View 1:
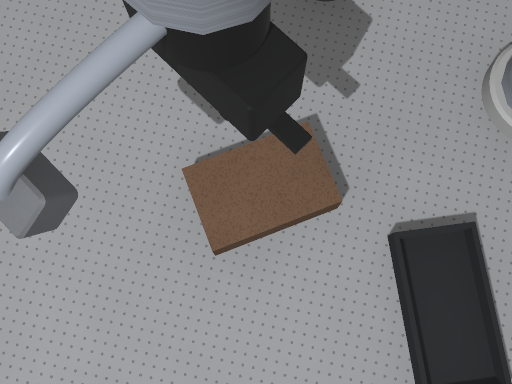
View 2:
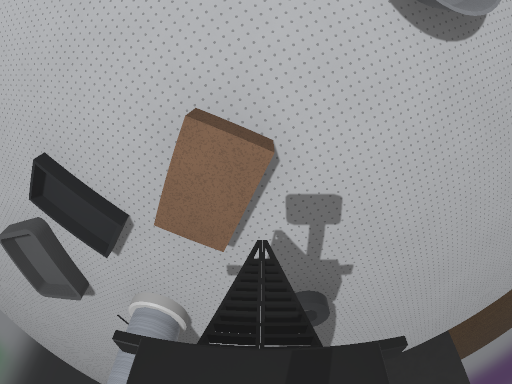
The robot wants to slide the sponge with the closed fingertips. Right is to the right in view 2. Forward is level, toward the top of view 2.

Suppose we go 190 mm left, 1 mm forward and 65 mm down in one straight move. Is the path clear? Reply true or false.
false
